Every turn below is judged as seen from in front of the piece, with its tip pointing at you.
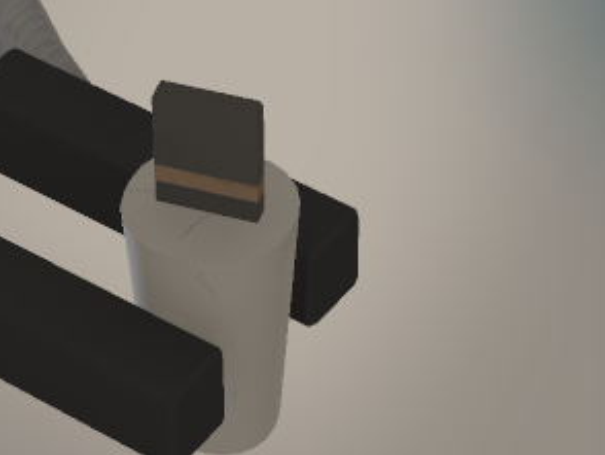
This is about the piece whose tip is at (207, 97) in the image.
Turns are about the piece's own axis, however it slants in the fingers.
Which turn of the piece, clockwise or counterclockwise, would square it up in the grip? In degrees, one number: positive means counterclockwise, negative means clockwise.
-17
